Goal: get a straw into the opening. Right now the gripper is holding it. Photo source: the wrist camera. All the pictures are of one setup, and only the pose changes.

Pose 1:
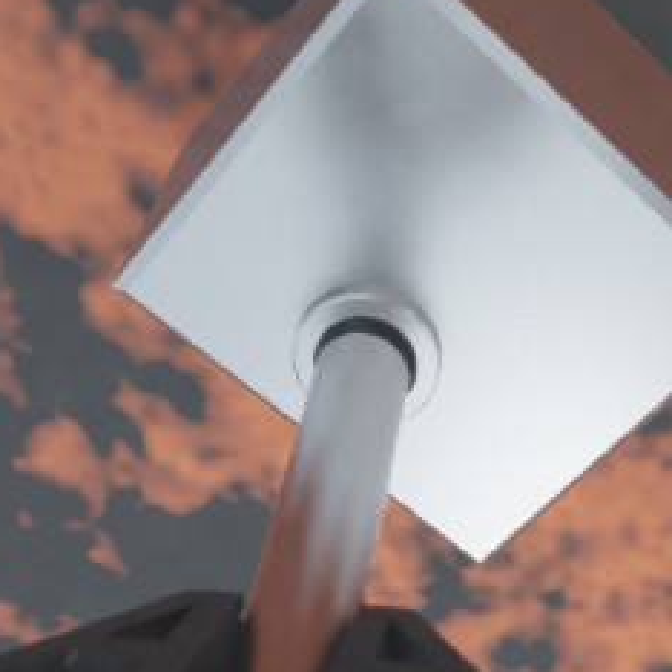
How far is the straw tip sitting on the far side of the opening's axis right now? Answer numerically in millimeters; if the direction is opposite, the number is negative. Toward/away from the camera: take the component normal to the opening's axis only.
+0.2
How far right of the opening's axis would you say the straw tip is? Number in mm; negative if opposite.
-0.1
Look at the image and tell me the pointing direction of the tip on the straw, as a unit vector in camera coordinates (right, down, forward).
[0.06, -0.67, 0.74]

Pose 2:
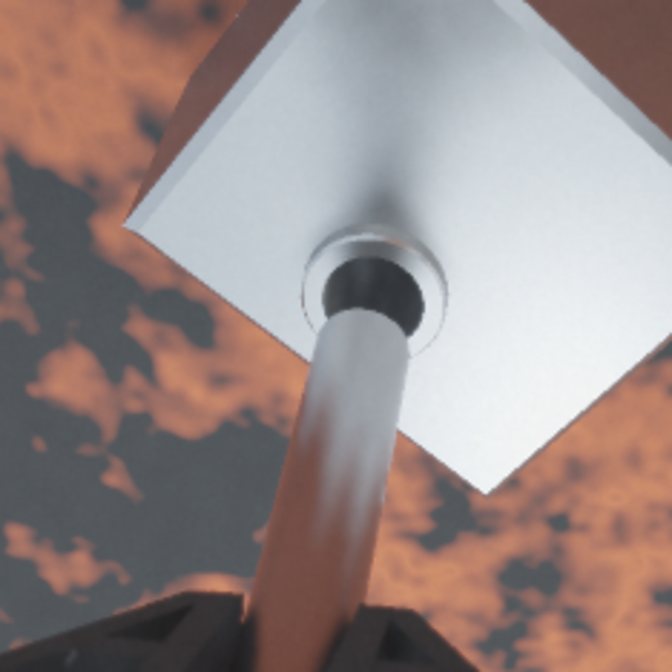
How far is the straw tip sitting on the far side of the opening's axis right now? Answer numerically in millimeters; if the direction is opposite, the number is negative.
0.0
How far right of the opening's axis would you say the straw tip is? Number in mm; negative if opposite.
0.0
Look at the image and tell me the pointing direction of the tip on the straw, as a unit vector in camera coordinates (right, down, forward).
[0.07, -0.72, 0.69]

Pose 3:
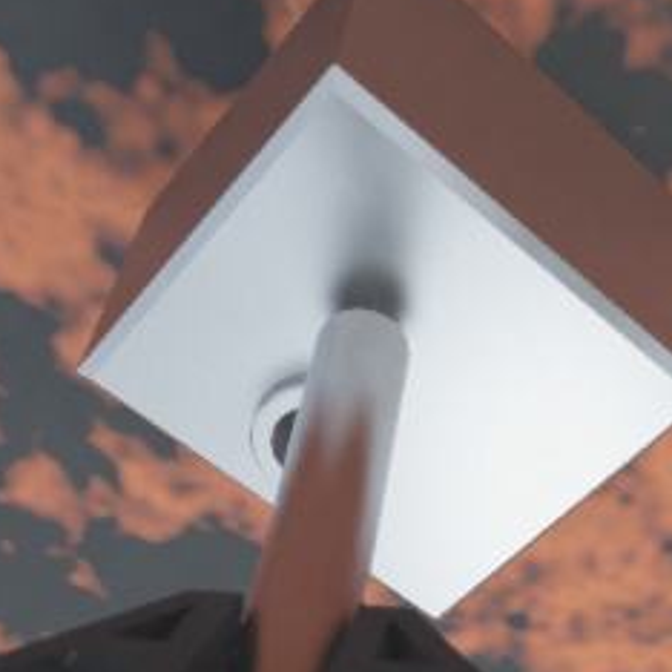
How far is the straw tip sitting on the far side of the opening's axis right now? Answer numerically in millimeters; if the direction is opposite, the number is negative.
-15.4
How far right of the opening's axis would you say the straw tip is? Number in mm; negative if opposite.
+2.2
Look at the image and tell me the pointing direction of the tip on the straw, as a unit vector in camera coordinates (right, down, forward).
[0.07, -0.72, 0.69]

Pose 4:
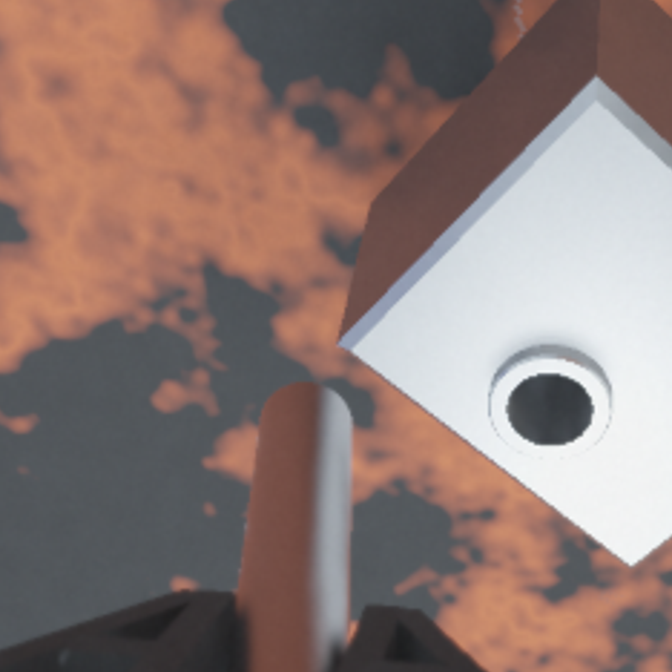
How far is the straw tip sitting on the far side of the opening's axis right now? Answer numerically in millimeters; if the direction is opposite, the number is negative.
-13.6
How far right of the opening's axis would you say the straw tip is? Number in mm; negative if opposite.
-29.1
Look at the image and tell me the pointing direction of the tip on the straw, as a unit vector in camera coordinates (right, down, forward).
[-0.06, -0.56, 0.82]

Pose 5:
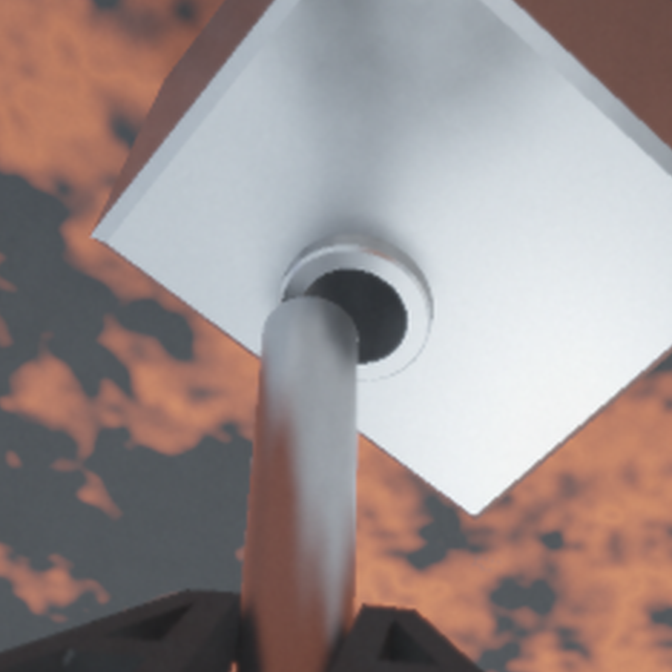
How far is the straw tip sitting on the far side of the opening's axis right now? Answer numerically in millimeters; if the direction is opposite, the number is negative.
+3.5
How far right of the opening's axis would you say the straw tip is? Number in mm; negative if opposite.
-4.0
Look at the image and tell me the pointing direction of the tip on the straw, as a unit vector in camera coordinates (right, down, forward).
[-0.05, -0.74, 0.67]

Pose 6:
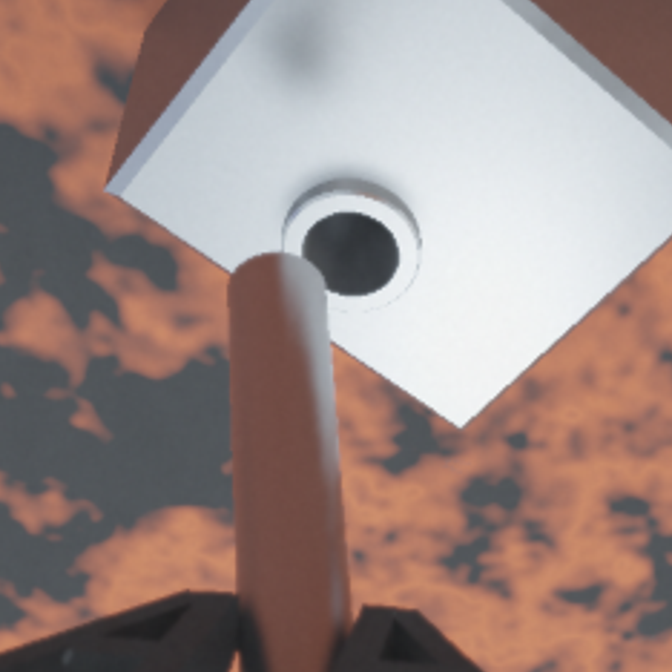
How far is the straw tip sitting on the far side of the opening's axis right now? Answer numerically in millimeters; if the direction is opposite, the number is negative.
-8.7
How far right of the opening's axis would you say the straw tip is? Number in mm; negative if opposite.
-7.8
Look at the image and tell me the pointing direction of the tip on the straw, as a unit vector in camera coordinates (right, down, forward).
[-0.11, -0.82, 0.56]
